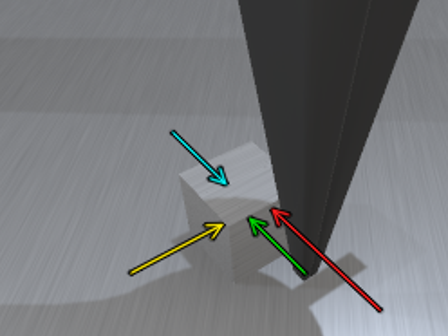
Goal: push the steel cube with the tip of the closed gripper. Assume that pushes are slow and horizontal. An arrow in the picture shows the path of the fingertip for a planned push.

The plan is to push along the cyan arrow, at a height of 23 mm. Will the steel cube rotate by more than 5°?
No.
